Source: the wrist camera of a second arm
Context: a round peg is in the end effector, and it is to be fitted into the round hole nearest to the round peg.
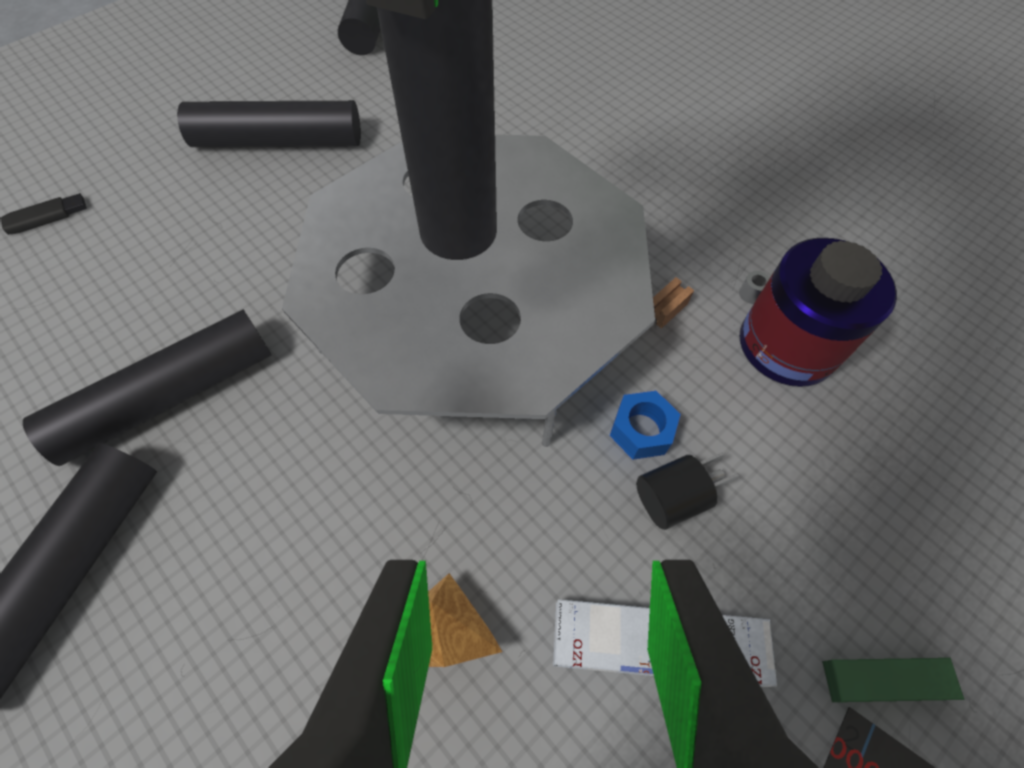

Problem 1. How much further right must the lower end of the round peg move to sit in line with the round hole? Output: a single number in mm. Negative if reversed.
11.9

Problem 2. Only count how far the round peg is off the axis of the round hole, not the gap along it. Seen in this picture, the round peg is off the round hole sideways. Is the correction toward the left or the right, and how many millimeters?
Toward the right, 11.9 mm

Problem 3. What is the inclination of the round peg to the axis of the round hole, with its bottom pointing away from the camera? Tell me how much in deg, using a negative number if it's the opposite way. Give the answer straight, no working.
1

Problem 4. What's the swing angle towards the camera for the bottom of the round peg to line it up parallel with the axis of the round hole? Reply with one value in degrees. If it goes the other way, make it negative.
1

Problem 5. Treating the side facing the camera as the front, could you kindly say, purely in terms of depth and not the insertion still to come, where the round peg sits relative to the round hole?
In front of it

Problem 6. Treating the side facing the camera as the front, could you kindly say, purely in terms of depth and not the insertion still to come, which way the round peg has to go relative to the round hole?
Toward the back

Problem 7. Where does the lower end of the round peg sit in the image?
(458, 229)

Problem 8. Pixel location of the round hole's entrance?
(490, 318)

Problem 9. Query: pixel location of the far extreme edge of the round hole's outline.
(488, 293)

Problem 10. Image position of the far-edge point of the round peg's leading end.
(457, 200)

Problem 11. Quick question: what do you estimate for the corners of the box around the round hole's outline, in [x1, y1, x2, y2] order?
[459, 293, 520, 344]

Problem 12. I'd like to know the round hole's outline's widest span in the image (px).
62 px

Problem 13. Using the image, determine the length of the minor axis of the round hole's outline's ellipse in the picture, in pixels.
51 px

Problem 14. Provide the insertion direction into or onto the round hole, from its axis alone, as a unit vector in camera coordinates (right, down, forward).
[-0.02, 0.48, 0.88]

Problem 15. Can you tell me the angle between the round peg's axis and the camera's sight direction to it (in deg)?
42 degrees

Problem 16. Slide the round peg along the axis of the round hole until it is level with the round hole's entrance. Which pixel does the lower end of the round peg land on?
(467, 333)

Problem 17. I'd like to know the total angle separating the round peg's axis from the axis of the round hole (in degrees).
1 degree
